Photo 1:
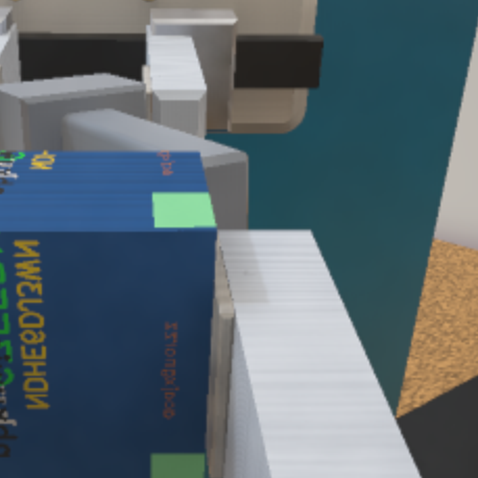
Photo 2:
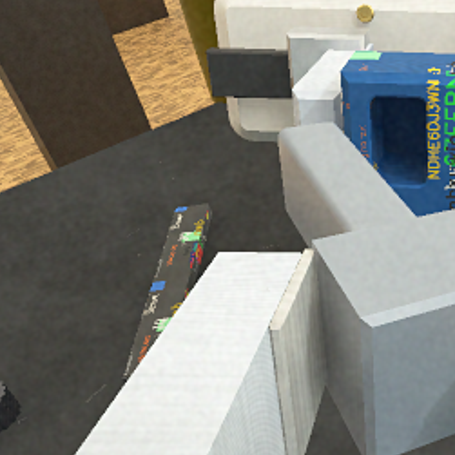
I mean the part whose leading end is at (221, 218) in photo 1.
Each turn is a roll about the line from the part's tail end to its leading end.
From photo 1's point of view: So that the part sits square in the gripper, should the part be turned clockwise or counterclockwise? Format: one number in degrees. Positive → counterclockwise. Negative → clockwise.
-2

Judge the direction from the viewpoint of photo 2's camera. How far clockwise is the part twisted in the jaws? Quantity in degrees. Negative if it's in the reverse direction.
2

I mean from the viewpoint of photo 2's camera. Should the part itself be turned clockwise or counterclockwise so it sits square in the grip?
counterclockwise
